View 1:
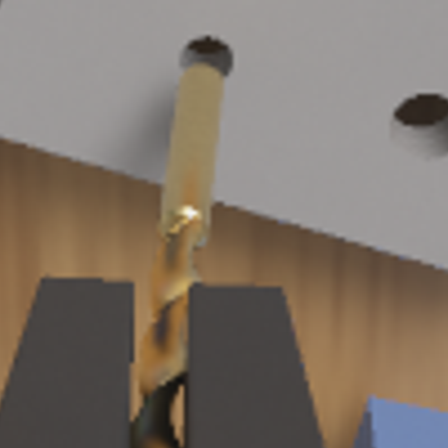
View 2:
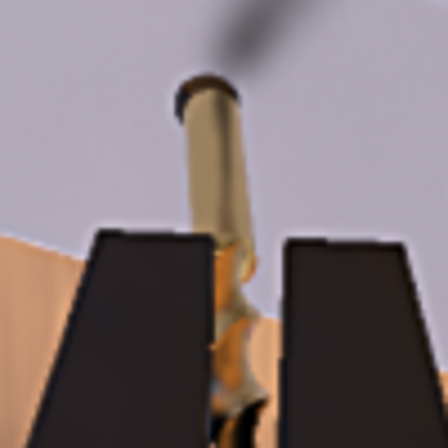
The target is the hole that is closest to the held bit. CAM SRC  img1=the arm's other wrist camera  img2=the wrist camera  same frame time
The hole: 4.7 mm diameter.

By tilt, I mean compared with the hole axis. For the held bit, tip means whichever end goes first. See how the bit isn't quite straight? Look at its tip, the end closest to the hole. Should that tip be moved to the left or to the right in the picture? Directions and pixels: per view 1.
Left
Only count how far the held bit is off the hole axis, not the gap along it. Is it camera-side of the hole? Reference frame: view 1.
No.
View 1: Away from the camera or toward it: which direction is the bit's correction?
Toward the camera.
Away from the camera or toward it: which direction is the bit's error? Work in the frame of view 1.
Away from the camera.
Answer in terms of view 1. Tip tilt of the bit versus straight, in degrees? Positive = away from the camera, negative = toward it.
-2°
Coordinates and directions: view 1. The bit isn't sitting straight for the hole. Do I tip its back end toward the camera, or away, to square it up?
Toward
